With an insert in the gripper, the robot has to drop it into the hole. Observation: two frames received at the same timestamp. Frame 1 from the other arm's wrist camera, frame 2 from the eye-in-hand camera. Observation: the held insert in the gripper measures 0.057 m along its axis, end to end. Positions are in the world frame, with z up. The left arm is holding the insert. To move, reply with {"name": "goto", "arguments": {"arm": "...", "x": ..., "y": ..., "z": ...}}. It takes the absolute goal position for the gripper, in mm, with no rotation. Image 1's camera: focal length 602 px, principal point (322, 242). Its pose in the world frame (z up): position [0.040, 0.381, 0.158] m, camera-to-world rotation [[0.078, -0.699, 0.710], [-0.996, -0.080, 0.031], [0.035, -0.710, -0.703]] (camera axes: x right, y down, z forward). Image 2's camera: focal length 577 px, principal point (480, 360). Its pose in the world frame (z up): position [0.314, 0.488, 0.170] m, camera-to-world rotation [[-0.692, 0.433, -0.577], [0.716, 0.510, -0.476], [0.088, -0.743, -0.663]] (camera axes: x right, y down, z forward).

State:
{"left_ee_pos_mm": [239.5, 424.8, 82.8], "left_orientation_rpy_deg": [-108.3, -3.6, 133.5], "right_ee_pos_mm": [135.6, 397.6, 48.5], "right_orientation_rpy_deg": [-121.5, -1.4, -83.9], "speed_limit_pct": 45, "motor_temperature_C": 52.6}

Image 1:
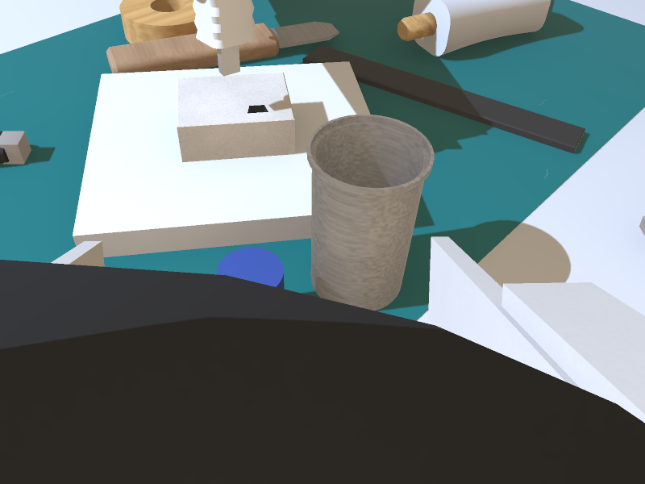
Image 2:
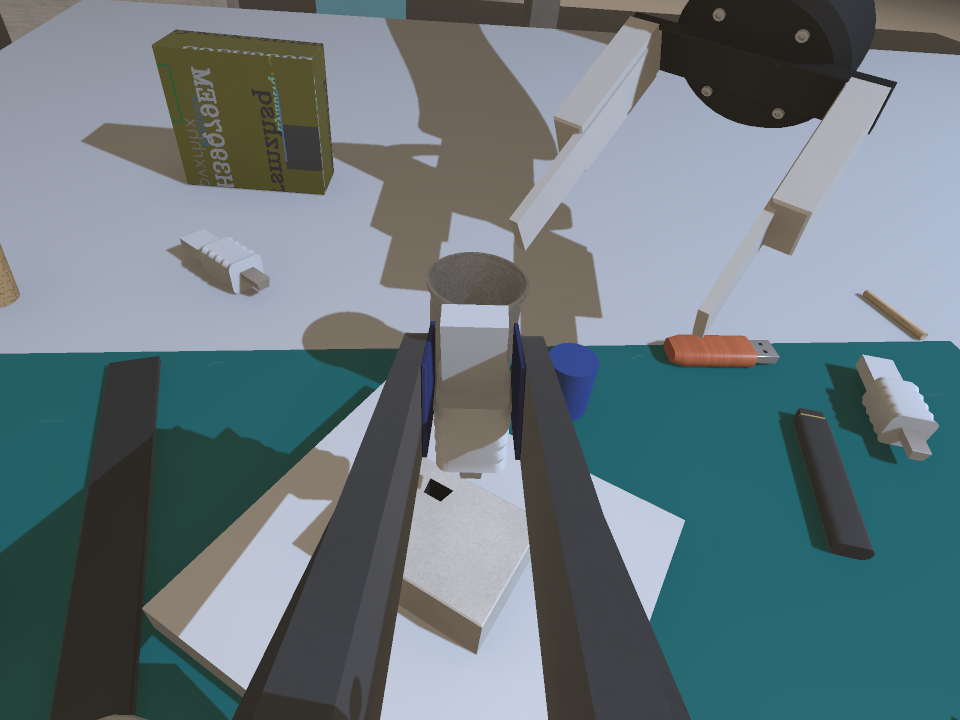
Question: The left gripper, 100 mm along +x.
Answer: {"name": "goto", "arguments": {"arm": "left", "x": 339.5, "y": 424.8, "z": 82.8}}

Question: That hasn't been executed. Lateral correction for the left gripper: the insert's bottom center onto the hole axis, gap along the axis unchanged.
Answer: {"name": "goto", "arguments": {"arm": "left", "x": 242.0, "y": 415.1, "z": 82.8}}
